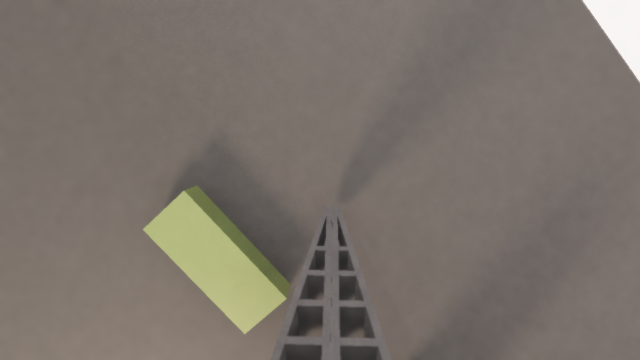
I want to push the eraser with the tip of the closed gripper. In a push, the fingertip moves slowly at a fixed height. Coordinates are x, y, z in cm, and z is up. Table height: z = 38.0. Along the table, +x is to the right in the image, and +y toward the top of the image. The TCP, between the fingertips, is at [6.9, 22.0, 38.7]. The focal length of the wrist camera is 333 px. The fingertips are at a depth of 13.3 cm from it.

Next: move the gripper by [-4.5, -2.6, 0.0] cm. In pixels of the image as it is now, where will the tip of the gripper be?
[222, 276]

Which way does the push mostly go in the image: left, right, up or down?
left

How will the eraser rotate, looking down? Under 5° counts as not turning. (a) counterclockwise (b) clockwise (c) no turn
b

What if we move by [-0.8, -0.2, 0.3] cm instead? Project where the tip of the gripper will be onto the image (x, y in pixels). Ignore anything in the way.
[310, 223]

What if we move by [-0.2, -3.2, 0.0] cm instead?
[326, 290]

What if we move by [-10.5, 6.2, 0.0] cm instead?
[59, 55]
